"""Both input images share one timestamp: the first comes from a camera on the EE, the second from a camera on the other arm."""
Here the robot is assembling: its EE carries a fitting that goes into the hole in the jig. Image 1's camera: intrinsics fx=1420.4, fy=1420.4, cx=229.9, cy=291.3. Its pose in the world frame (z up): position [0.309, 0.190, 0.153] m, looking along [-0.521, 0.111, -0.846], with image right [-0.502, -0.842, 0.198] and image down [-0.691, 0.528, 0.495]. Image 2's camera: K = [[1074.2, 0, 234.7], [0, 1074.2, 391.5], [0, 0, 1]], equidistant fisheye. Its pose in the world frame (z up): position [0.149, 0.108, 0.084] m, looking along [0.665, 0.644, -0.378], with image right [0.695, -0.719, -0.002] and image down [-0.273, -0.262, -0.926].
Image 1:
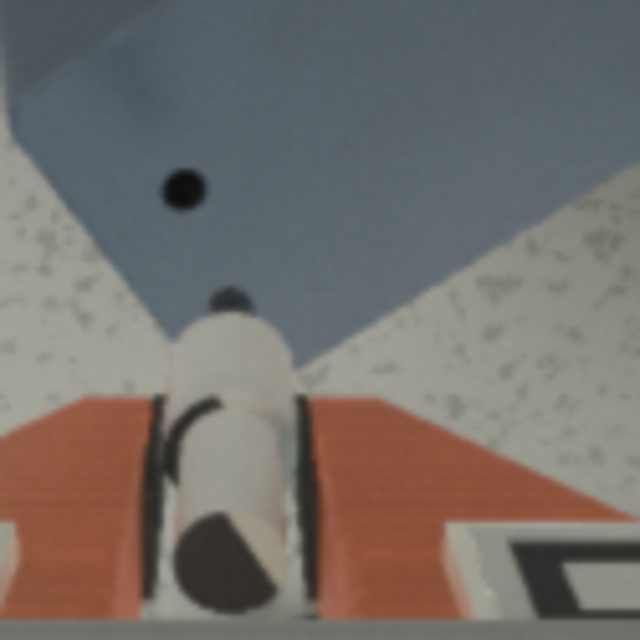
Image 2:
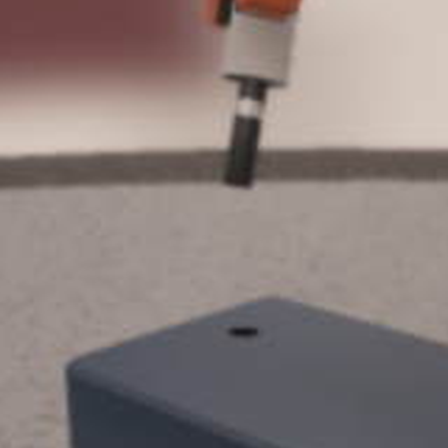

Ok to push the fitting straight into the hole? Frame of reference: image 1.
No. Tilt the fitting's back end 7° to the right and 16° away from the viewer, pivoting on its leading end. Shift the fitting 1.0 mm toward the viewer. Then push it straight in.
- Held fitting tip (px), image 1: (230, 309)
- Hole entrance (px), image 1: (184, 190)
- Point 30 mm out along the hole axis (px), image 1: (253, 365)
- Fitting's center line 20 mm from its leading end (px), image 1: (230, 403)
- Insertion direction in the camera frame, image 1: [-0.20, -0.49, 0.85]
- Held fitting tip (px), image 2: (237, 187)
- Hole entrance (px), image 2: (243, 332)
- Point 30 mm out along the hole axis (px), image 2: (244, 111)
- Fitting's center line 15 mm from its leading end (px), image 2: (255, 75)
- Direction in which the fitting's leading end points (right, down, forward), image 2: [-0.16, 0.98, 0.14]
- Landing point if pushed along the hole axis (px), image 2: (237, 333)
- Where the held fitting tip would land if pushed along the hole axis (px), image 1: (187, 199)
